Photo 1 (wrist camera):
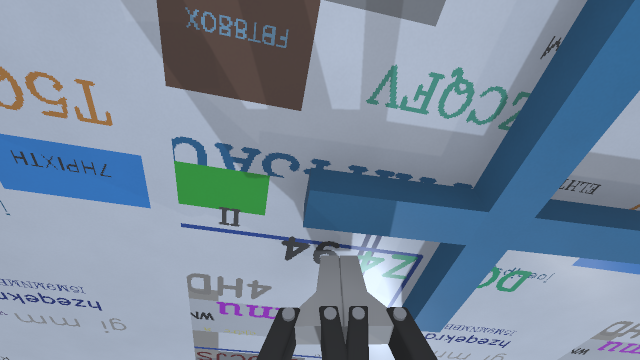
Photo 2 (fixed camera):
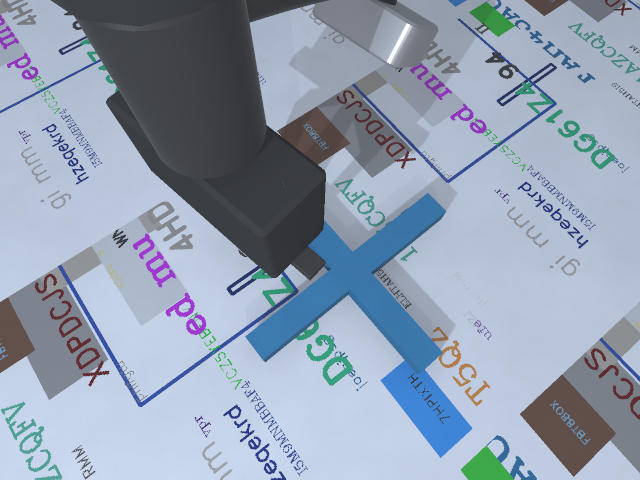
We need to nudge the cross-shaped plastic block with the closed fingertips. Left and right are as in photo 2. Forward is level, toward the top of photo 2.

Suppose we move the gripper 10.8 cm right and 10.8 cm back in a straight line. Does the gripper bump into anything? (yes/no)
yes
